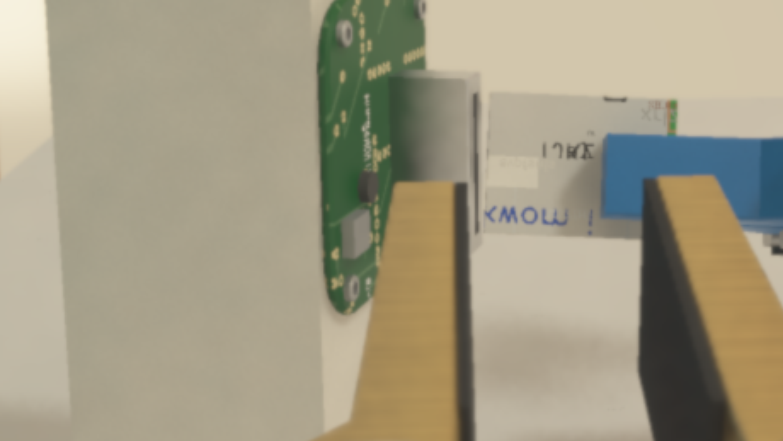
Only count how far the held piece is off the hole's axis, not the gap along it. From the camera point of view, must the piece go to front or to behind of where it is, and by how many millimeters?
To front, 2.0 mm

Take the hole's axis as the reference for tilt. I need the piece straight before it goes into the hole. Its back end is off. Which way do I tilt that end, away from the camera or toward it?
Toward the camera.

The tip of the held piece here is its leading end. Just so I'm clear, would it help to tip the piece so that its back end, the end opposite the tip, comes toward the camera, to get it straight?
Yes

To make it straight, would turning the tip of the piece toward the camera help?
No
